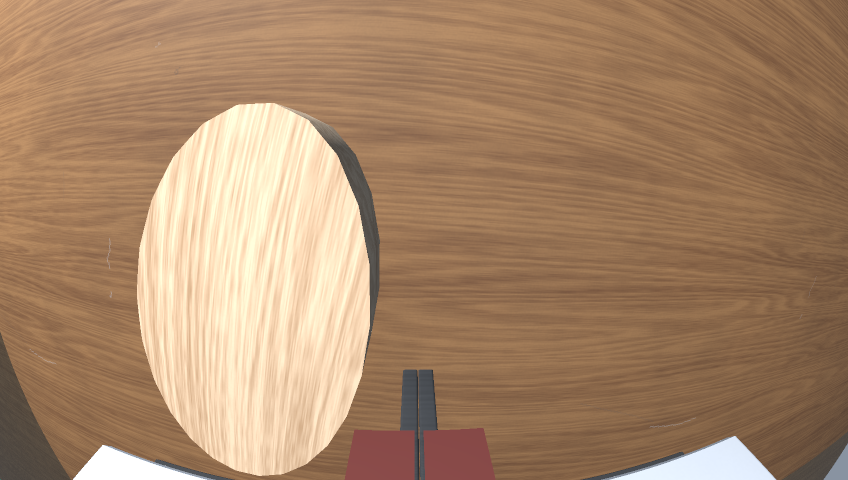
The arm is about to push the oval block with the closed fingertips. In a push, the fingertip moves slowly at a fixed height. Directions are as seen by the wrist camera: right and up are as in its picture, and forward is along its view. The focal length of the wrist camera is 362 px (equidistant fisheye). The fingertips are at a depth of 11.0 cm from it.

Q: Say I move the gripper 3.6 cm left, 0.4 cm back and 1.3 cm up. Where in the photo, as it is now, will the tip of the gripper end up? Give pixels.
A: [304, 343]

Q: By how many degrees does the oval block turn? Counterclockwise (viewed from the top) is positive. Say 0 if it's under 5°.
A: 0

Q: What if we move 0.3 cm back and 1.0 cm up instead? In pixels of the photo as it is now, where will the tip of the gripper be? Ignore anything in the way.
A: [417, 355]

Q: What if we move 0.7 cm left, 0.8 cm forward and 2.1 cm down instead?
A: [400, 422]
